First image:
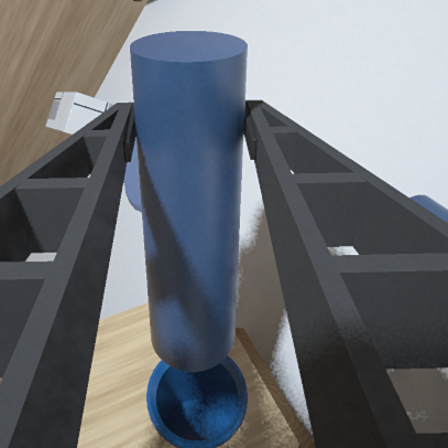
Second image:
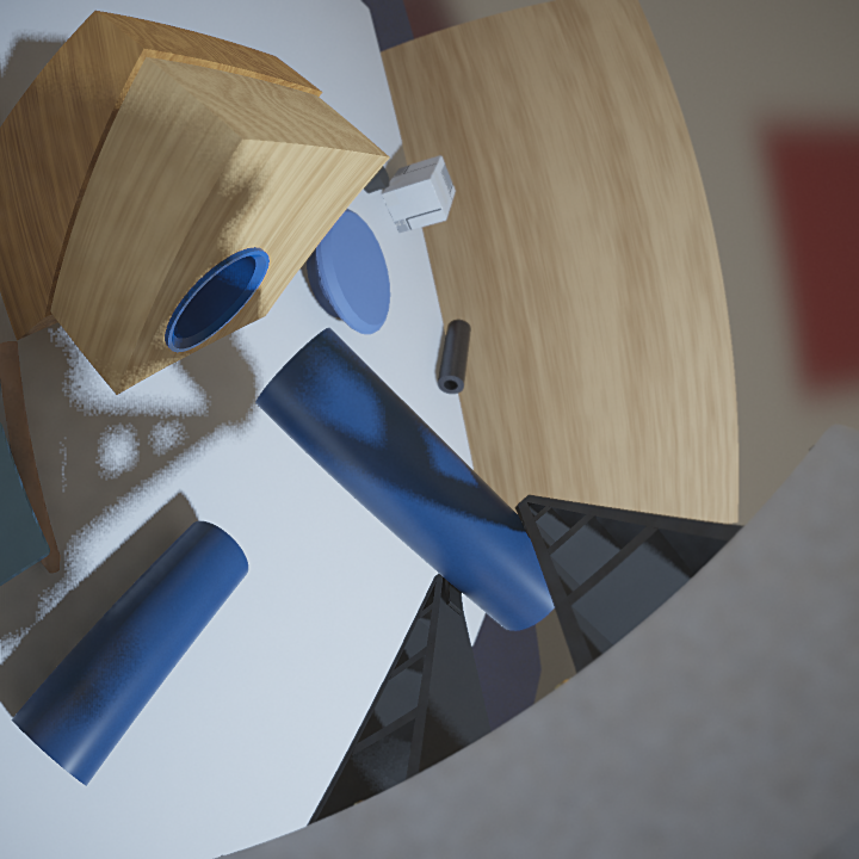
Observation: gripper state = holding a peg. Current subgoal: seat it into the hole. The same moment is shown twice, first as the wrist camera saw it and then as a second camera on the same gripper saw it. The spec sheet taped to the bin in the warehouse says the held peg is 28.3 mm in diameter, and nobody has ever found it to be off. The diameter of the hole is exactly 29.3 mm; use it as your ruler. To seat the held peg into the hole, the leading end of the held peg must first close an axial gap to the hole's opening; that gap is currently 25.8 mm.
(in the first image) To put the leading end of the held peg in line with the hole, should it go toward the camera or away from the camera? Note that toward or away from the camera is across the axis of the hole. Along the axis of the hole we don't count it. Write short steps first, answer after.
The first image: tip at [192, 331], hole at [196, 391]
The second image: tip at [292, 365], hole at [220, 302]
Let g be the gap along the axis, d the offset away from the first image's camera, and s the offset to the right in the first image
s ≈ -1.1 mm
In the first image it looks 17.0 mm out along the axis: 0.5 g + 0.86 d + 0.01 s = 17.0
In the second image it looks 25.7 mm out along the axis: 0.94 g + 0.33 d + 0.09 s = 25.7
Solving: g = 25.8 mm, d = 4.8 mm
So: Toward

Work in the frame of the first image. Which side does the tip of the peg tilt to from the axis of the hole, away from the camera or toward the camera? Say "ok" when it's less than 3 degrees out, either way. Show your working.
Tip at [192, 331]
50 mm back along its center line: [191, 210]
If it were straight, that would be at [190, 214]
The difference has a component of 4.8 px away from the camera
At about 2.29 px/mm, that's 4.8 / 2.29 = 2.1 mm
Its rear end leans asin(2.1 / 50) = 2° that way, so its tip points toward the camera
So: ok
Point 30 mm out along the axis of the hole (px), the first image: [196, 335]
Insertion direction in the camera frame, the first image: [0.02, 0.89, 0.46]
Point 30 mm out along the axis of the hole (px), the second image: [296, 381]
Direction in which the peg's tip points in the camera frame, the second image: [-0.70, -0.69, -0.19]
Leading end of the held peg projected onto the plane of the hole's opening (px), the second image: [229, 300]
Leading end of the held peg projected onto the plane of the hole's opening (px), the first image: [193, 378]
